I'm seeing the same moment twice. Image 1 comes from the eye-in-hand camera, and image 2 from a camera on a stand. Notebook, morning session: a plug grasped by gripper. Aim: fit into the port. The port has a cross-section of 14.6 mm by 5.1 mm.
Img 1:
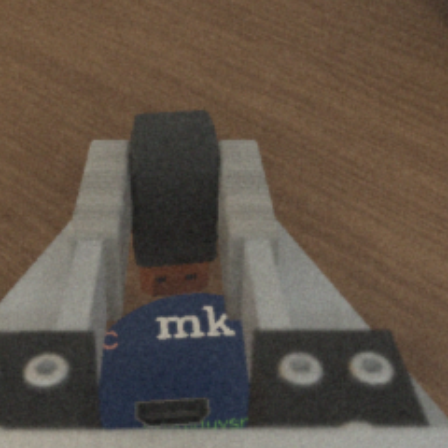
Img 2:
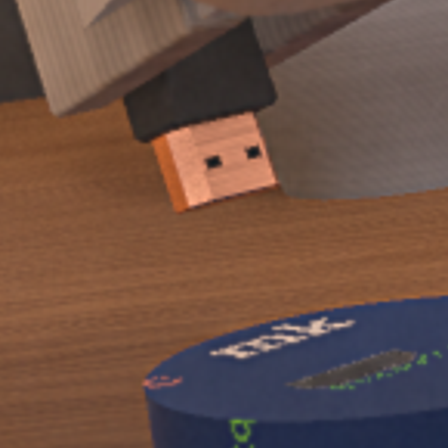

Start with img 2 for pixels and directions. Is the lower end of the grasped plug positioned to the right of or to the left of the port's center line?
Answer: left
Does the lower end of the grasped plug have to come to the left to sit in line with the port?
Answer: no
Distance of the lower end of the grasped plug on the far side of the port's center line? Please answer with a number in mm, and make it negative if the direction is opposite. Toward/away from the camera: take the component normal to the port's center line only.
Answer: 15.4
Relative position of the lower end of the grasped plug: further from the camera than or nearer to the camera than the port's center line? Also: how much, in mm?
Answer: further, 15.4 mm
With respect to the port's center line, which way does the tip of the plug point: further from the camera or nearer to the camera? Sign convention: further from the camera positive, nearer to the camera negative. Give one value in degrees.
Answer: -12
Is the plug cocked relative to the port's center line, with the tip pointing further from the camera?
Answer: no
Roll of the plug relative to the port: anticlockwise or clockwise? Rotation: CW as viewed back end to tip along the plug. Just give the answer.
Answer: anticlockwise
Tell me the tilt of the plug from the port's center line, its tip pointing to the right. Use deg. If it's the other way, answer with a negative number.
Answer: 10
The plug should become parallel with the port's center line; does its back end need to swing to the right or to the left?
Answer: right
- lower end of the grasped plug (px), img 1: (174, 288)
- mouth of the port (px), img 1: (172, 412)
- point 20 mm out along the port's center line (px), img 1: (175, 360)
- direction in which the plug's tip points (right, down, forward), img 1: [-0.01, 0.88, 0.48]
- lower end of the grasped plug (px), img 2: (234, 198)
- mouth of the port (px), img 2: (358, 370)
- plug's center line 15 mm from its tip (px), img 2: (192, 73)
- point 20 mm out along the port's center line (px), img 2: (327, 180)
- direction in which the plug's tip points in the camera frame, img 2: [0.29, 0.91, -0.29]
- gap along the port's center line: 17.3 mm
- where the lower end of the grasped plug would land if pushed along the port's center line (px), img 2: (258, 351)
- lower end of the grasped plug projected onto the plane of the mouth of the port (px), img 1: (172, 335)
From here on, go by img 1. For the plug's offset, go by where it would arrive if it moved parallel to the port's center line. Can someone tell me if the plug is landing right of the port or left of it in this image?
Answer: It's landing left of it.
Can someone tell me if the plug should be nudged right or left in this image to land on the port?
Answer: It should be nudged right.
